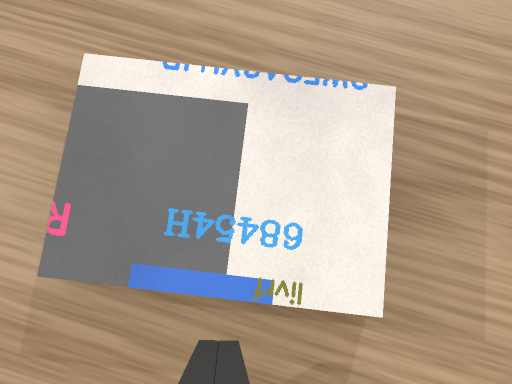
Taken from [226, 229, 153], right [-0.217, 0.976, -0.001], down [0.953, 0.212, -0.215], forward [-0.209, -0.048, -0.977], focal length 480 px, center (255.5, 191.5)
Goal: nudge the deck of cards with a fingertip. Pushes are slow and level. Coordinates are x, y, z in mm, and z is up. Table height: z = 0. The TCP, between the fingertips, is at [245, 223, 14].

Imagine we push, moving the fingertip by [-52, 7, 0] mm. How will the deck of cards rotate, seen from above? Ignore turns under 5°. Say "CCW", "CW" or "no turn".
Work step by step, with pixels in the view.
The push goes from [219, 361] to [283, 186].
In the view, it goes mostly up.
The center of mass is at [226, 185]. Projected to the push's height, it's at [225, 181].
The push's line passes right of the center of mass.
Pushing up, right of the center of mass, turns it counterclockwise.
Answer: CCW
